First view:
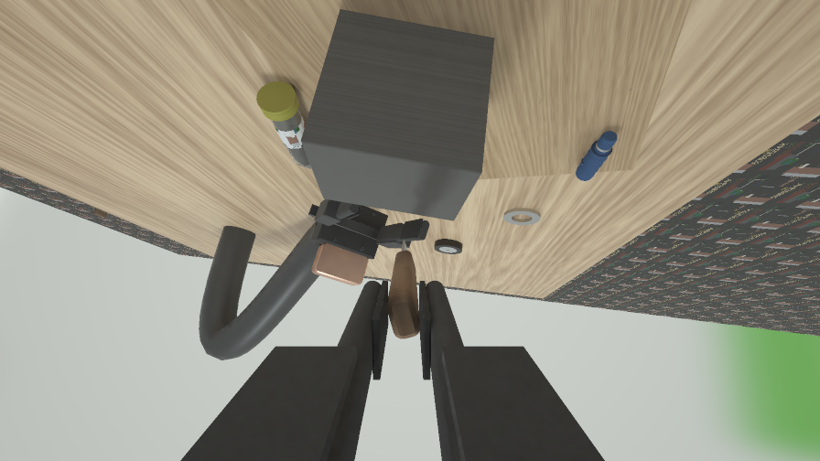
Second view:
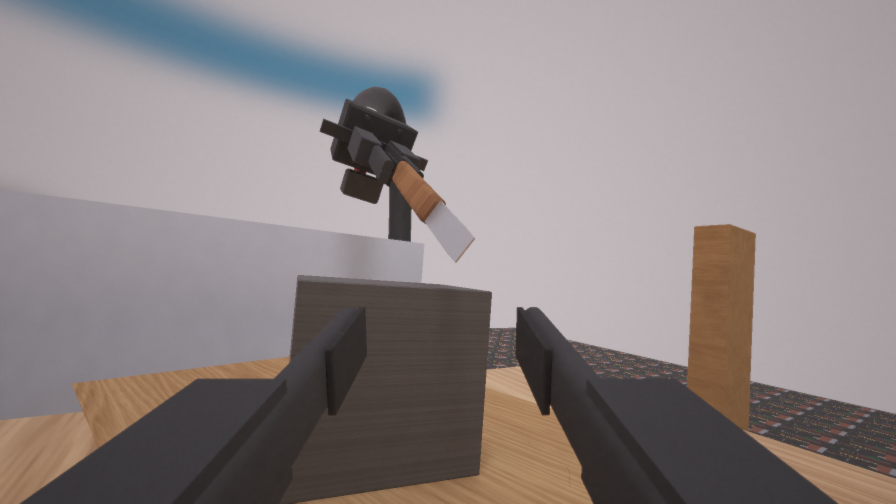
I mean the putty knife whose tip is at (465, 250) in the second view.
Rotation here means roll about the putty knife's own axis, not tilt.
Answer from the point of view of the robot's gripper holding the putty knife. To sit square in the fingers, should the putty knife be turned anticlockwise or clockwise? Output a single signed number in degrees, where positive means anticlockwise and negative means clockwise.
-15
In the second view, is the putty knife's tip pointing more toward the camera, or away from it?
toward
